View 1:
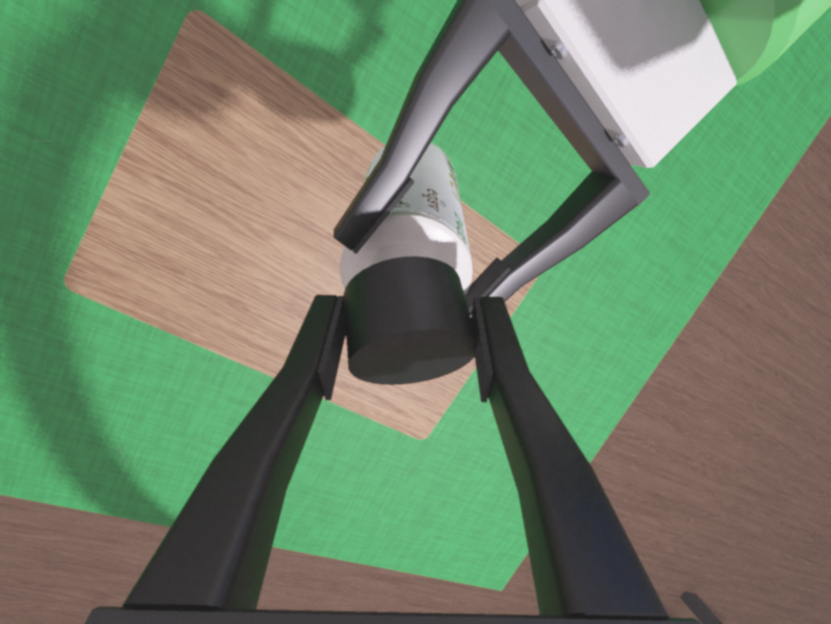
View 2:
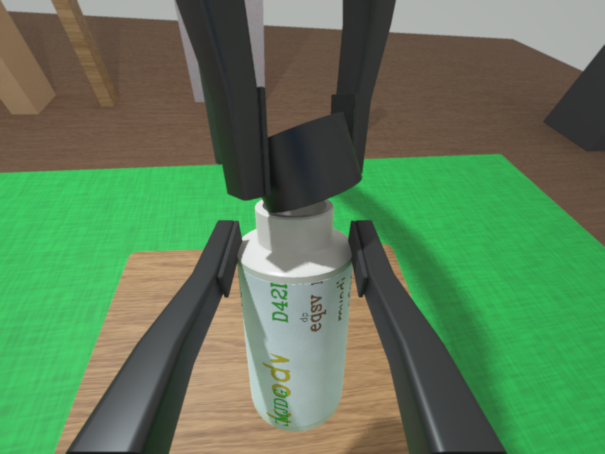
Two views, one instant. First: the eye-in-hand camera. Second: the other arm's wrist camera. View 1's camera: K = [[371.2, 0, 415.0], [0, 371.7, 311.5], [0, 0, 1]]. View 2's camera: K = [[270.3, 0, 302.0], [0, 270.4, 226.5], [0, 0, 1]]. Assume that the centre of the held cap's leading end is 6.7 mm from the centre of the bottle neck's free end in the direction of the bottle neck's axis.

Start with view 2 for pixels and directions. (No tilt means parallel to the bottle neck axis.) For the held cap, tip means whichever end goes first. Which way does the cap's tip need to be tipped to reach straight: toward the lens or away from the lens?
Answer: Away from the lens, by 7°.
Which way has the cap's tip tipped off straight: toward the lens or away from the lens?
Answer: Toward the lens, by 7°.
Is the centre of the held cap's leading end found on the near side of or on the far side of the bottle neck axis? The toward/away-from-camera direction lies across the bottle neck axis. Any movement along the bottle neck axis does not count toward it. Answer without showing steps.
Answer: Near side
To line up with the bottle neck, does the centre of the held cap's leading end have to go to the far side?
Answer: Yes
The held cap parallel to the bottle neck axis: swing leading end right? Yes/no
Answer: No
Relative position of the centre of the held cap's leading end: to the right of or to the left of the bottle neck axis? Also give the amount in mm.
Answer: 7.5 mm right
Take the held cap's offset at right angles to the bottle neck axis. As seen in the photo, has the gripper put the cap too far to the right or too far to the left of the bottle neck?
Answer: It has put it too far to the right.
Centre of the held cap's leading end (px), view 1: (403, 293)
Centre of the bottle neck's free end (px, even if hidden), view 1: (404, 307)
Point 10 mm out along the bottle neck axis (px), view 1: (402, 326)
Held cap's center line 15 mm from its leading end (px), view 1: (409, 335)
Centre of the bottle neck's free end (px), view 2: (294, 204)
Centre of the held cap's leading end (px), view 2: (313, 194)
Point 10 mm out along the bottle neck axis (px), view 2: (294, 180)
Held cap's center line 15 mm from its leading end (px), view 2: (300, 155)
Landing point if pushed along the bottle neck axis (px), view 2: (313, 210)
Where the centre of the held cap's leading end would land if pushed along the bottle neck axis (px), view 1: (403, 281)
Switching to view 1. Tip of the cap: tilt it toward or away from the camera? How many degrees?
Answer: Away, 18°
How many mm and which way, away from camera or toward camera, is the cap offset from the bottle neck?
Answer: 11.2 mm toward the camera.
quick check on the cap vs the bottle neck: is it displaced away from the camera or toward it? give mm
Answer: toward the camera, 11.2 mm
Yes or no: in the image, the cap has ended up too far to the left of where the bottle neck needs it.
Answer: Yes
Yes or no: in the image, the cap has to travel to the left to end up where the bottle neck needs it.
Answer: No
